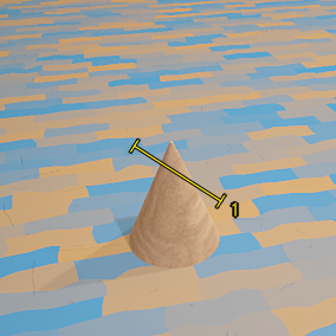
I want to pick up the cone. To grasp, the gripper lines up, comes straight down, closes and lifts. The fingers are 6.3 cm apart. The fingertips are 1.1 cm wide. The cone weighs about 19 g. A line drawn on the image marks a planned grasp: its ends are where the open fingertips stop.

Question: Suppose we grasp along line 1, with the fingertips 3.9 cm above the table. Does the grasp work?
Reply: Yes.
